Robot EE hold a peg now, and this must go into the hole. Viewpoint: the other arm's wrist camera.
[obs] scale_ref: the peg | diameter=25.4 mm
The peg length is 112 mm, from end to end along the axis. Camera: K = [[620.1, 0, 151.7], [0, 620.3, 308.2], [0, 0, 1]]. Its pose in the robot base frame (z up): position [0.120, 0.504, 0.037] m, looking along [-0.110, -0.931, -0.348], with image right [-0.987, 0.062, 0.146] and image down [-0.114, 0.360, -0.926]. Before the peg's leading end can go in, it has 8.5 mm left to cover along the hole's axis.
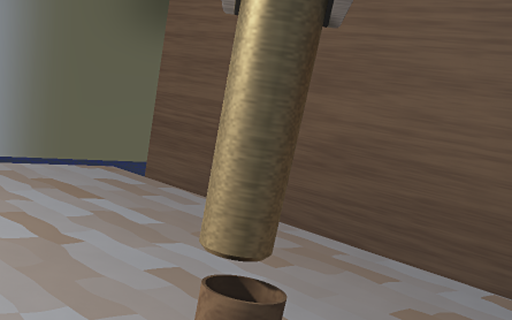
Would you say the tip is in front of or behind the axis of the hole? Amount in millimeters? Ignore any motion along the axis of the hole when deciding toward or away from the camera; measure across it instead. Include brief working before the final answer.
Tip at [234, 251], hole at [244, 288]
Gap along the axis ≈ 8.5 mm
Pushed straight in, it lands at [229, 275]
Its miss has a component of 10.3 px away from the viewer
Scale that way ≈ 0.84 px/mm
Offset = 10.3 / 0.84 = 12.3 mm
Answer: 12.3 mm behind
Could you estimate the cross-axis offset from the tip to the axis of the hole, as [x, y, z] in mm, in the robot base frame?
[-2.4, 13.2, 0.0]
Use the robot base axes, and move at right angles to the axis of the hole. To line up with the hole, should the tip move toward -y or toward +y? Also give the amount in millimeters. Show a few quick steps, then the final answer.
Move to the right ≈ 5.6 mm, along [-0.97, 0.25, 0.00]
Move away from the viewer ≈ -12.2 mm, along [-0.25, -0.97, 0.00]
y: 5.6 × 0.25 + -12.2 × -0.97 = 13.2 mm
Answer: 13.2 mm +y
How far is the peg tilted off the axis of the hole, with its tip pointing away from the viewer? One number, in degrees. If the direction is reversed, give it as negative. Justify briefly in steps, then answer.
If it were straight, the peg would be seen about 76° from end-on
It's seen about 75° from end-on
Its upper end leans 76 - 75 = 1° toward the viewer, so its tip points away from the viewer
Answer: +1
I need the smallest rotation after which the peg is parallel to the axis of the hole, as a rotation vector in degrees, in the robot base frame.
[1, 0, 0]
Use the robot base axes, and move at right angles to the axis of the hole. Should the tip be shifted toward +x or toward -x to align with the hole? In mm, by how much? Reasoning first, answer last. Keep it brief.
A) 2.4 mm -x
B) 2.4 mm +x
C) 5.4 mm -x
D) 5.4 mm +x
Move to the right ≈ 5.6 mm, along [-0.97, 0.25, 0.00]
Move away from the viewer ≈ -12.2 mm, along [-0.25, -0.97, 0.00]
x: 5.6 × -0.97 + -12.2 × -0.25 = -2.4 mm
Answer: A
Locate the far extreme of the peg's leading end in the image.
[236, 244]
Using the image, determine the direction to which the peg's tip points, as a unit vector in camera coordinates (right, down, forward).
[-0.14, 0.92, 0.37]
